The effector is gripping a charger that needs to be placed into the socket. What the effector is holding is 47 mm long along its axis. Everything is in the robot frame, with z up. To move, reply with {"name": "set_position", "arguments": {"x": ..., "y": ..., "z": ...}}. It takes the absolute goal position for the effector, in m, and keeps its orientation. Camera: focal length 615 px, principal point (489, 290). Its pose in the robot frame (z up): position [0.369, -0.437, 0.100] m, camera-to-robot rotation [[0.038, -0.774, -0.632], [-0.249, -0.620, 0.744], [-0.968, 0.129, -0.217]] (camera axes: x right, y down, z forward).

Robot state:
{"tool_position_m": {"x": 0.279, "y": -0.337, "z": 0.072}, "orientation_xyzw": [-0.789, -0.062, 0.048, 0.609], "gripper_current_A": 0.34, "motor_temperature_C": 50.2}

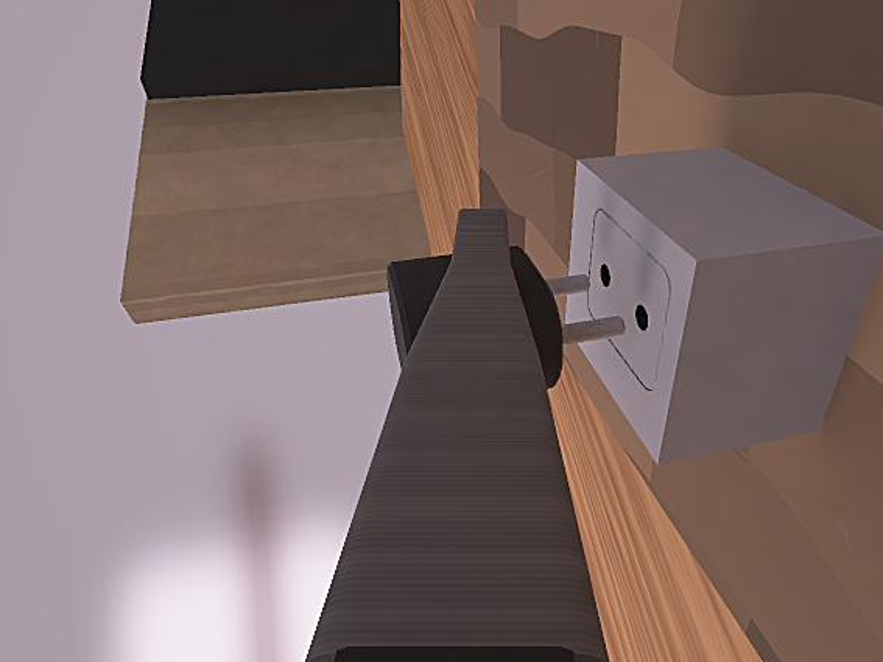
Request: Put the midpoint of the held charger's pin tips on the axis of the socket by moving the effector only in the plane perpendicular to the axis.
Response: {"name": "set_position", "arguments": {"x": 0.281, "y": -0.338, "z": 0.072}}
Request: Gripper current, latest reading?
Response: 0.34 A
